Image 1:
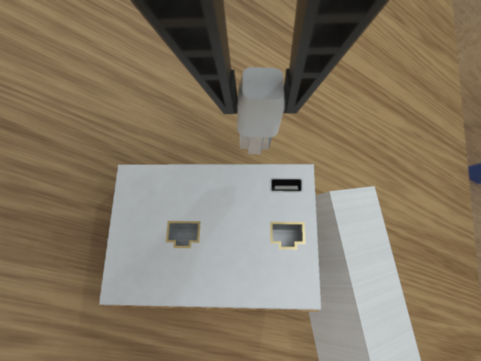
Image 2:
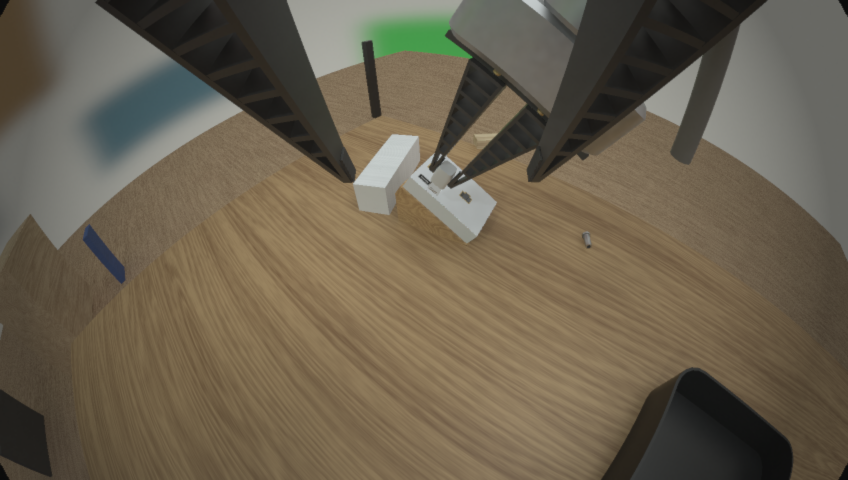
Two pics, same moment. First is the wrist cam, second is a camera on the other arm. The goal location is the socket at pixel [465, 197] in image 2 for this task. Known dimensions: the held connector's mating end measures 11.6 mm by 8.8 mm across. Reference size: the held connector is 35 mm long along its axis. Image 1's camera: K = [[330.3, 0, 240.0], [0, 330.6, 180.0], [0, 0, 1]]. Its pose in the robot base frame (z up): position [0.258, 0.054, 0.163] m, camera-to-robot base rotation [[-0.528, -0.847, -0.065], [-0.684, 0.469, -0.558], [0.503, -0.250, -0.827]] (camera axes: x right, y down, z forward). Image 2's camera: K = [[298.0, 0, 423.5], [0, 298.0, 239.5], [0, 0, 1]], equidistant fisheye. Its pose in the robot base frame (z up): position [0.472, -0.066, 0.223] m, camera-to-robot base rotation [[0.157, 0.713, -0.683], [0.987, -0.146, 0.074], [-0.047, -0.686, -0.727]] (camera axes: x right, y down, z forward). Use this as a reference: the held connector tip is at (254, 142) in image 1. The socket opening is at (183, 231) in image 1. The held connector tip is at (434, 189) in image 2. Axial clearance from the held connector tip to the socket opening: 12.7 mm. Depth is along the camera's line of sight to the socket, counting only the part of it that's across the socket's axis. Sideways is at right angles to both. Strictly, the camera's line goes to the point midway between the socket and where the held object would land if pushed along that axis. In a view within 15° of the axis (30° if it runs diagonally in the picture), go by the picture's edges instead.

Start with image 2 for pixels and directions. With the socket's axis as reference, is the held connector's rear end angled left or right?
Left
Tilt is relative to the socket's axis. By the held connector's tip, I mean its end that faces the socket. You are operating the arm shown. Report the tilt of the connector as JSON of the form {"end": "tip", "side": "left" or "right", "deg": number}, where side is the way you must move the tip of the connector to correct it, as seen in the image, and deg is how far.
{"end": "tip", "side": "left", "deg": 5}
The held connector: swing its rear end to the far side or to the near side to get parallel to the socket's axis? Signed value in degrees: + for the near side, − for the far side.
-7
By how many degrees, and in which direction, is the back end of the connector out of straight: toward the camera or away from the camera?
7°, toward the camera
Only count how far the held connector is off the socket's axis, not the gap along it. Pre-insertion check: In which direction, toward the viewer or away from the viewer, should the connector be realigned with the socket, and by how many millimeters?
Away from the viewer, 36.2 mm
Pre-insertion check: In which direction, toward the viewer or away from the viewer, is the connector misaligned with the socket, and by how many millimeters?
Toward the viewer, 36.2 mm
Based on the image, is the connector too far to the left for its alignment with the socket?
Yes
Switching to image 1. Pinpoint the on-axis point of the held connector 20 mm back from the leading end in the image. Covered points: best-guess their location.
(258, 112)
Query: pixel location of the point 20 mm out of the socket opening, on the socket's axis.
(170, 223)
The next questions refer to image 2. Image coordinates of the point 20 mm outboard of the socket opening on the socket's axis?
(476, 187)
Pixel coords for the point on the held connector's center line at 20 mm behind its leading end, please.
(441, 177)
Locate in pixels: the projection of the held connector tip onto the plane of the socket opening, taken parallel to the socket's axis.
(427, 196)
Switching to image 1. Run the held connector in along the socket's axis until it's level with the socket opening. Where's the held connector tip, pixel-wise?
(254, 154)
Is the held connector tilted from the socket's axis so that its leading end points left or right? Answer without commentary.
Left
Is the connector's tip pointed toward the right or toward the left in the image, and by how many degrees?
Toward the left, 8°
